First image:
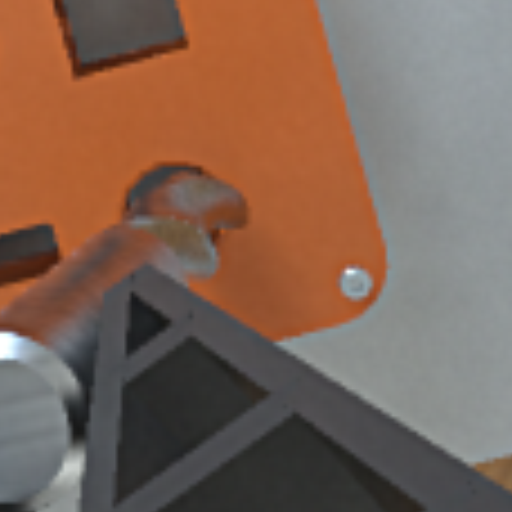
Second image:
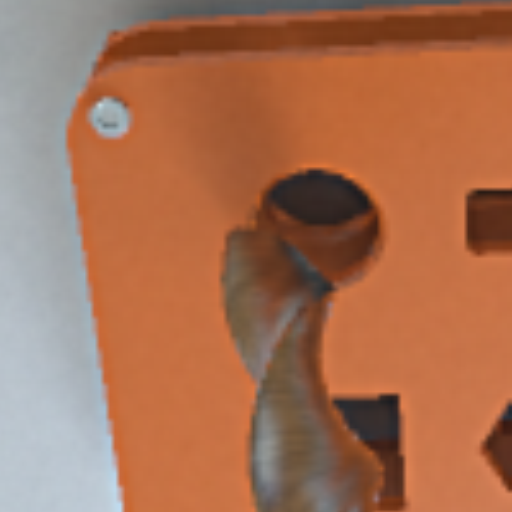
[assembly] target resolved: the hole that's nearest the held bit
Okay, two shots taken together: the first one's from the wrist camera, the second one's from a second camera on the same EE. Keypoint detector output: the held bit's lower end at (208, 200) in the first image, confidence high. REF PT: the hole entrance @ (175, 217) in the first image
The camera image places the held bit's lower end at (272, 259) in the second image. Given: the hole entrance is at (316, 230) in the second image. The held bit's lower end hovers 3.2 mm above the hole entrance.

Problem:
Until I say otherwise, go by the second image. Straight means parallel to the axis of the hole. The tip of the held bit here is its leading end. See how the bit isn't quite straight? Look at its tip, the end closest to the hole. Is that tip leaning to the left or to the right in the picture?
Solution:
Left
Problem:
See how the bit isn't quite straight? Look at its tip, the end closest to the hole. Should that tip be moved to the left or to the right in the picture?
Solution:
Right
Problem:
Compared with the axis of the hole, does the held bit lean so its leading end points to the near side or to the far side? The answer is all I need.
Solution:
near side
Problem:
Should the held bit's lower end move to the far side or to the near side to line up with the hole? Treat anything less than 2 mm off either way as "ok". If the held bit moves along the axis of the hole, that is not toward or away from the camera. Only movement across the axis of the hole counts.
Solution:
near side
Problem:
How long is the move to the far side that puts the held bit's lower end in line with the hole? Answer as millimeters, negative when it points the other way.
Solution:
-3
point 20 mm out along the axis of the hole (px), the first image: (178, 255)
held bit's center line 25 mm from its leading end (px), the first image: (179, 232)
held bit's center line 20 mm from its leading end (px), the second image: (292, 357)
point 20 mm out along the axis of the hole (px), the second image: (310, 307)
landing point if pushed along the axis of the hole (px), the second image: (273, 247)
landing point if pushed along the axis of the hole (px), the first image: (207, 195)
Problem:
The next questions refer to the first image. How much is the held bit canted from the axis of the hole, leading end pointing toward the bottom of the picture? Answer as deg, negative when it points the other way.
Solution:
+4
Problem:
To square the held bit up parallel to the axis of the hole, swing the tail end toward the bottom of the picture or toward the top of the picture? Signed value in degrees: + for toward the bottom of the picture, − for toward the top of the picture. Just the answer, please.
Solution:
+4
